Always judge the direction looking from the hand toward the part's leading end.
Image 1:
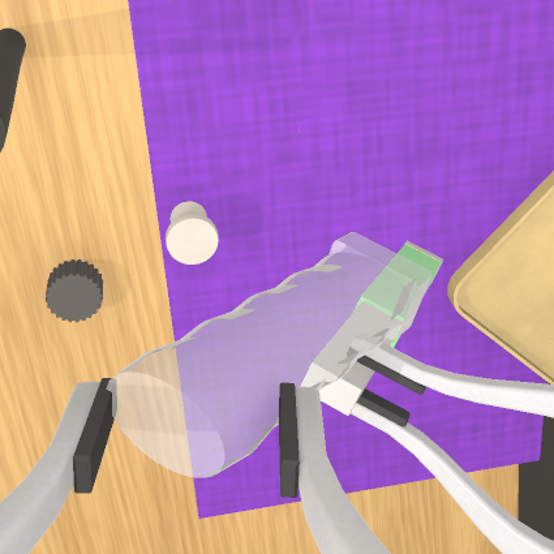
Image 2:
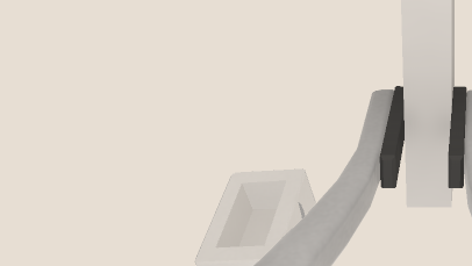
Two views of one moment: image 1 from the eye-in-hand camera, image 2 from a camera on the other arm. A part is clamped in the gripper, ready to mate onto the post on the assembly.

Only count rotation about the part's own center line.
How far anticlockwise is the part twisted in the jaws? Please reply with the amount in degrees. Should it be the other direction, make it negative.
-17
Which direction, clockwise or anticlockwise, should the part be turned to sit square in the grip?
anticlockwise
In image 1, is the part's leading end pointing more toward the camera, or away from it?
away
